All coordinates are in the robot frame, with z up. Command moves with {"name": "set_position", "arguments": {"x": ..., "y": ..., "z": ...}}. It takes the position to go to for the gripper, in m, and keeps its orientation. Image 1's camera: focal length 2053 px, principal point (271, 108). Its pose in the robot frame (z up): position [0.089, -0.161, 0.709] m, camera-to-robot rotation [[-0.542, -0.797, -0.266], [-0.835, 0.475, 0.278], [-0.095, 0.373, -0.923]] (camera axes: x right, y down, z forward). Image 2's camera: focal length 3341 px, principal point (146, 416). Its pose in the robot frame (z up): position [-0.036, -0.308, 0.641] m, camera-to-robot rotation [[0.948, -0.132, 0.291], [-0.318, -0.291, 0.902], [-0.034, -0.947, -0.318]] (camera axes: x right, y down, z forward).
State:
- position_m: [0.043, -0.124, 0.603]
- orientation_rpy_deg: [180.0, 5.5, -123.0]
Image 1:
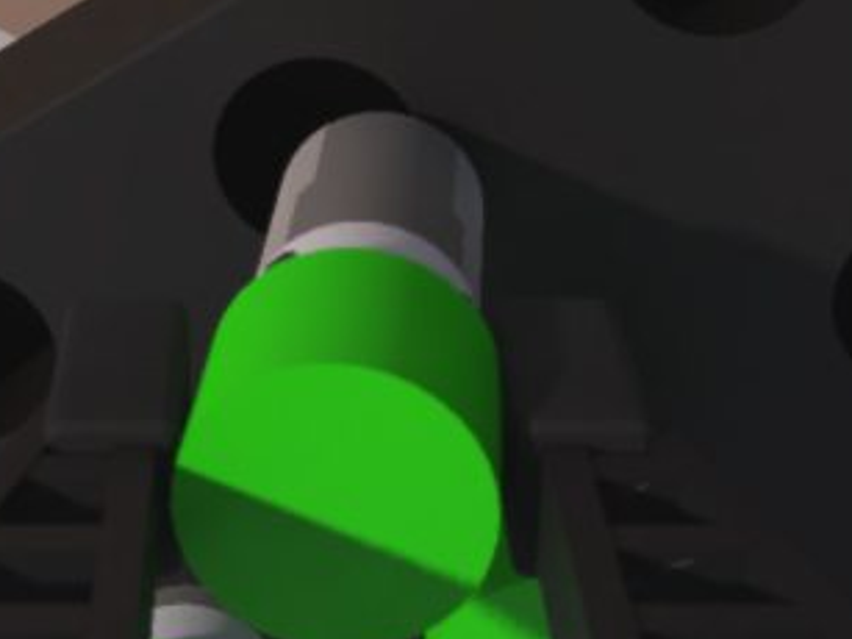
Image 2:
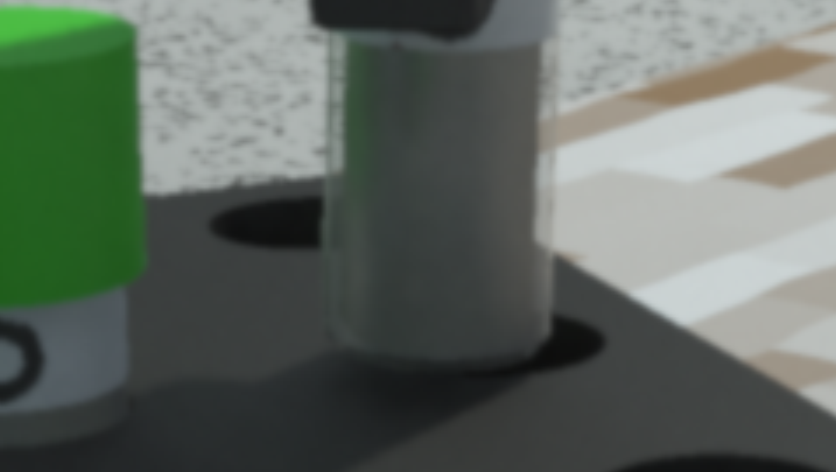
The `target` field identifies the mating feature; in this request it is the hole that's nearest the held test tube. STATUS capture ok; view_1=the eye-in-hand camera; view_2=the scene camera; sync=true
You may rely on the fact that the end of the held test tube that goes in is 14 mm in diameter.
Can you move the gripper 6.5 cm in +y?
{"name": "set_position", "arguments": {"x": 0.043, "y": -0.059, "z": 0.603}}
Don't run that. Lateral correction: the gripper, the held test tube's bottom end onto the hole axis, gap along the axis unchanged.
{"name": "set_position", "arguments": {"x": 0.048, "y": -0.122, "z": 0.603}}
